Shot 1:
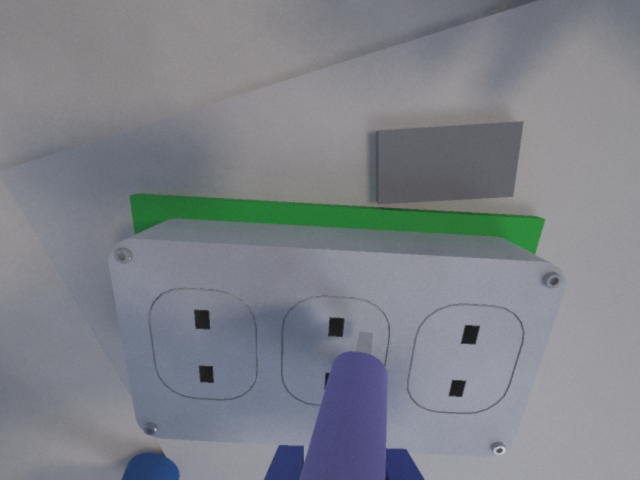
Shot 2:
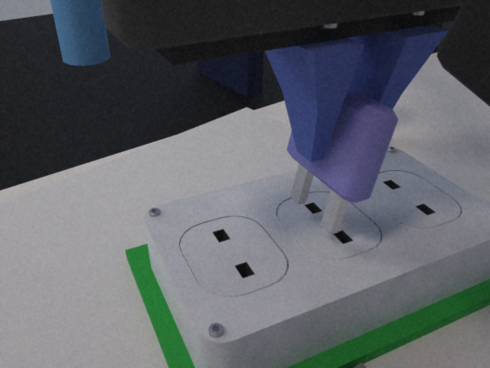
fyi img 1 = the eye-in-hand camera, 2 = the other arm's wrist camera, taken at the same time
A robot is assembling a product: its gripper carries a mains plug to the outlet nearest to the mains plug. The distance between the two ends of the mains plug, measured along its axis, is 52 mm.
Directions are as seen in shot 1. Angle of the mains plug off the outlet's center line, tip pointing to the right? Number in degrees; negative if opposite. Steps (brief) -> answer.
Tip at (363,369)
30 mm back along its center line: (349,466)
If it were straight, that would be at (380,469)
The difference has a component of 30.1 px to the left
At about 4.6 px/mm, that's 30.1 / 4.6 = 6.5 mm
Its rear end leans asin(6.5 / 30) = 13° that way, so its tip points to the right
Final answer: +13

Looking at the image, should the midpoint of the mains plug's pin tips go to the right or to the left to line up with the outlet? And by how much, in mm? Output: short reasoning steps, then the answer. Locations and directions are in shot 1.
Tip at (363,369), outlet at (334,355)
Gap along the axis ≈ 7.4 mm
Pushed straight in, it lands at (360,354)
Its miss has a component of 26.6 px to the right
Scale that way ≈ 2.96 px/mm
Offset = 26.6 / 2.96 = 9.0 mm
Final answer: Left, 9.0 mm

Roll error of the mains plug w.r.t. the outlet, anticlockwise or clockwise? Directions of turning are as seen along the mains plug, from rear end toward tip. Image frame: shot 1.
Anticlockwise
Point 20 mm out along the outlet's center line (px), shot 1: (336,404)
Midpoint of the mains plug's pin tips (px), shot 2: (312,214)
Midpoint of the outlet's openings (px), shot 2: (327,221)
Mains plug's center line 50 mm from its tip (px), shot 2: (348,95)
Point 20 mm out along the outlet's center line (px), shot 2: (332,182)
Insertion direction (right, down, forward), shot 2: [0.00, 0.84, 0.54]
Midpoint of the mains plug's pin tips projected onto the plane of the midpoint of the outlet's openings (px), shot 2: (310,229)

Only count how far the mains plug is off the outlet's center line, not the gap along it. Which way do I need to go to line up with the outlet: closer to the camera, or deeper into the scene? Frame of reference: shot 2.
Deeper into the scene.

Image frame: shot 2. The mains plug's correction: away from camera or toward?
Away from the camera.
